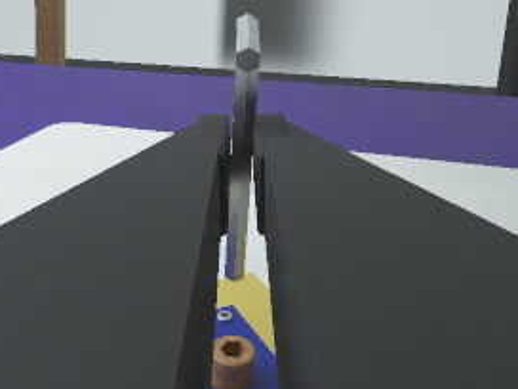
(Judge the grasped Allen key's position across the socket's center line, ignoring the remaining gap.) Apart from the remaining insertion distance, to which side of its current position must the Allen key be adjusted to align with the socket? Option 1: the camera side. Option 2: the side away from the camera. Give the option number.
1
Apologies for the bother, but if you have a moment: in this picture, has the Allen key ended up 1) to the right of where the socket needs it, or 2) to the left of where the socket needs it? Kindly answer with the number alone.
2
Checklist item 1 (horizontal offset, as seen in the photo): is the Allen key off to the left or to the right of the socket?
Left
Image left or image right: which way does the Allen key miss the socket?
Image left
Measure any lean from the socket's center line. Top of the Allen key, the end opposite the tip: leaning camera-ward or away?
Camera-ward
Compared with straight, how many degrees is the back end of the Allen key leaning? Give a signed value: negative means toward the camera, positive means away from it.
-14°
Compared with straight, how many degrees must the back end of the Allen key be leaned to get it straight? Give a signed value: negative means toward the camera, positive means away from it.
+14°
